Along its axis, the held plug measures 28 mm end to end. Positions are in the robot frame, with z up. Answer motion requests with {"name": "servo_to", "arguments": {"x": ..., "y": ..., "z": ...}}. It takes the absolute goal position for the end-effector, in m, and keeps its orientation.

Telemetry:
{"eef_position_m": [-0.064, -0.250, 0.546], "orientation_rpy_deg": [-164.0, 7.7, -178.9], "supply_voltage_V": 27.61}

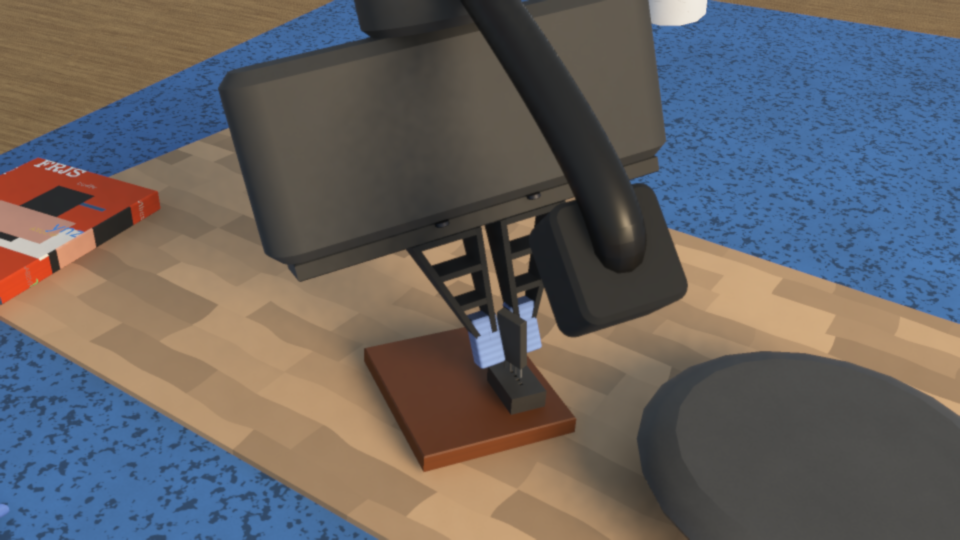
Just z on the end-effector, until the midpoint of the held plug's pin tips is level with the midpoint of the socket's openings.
{"name": "servo_to", "arguments": {"x": -0.064, "y": -0.250, "z": 0.545}}
